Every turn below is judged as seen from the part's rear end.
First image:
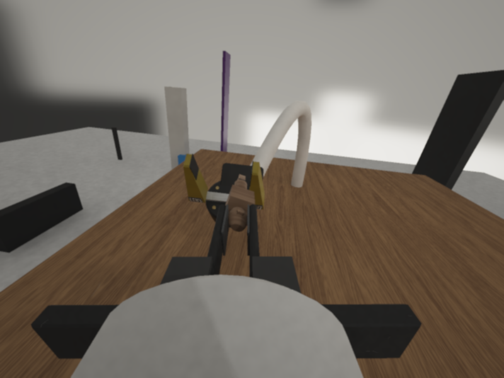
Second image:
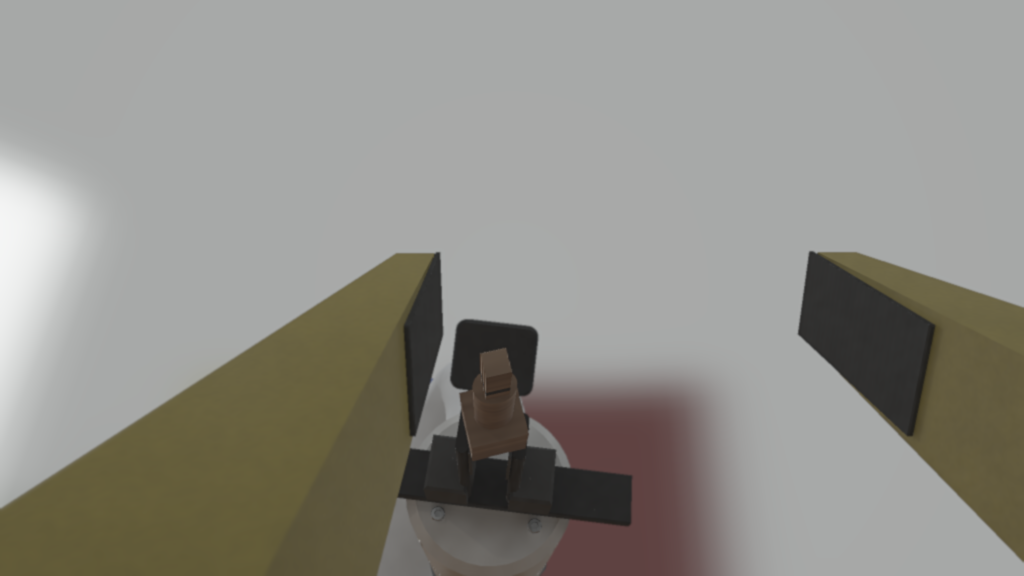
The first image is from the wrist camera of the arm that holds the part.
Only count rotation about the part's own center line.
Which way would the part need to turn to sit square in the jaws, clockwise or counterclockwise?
counterclockwise
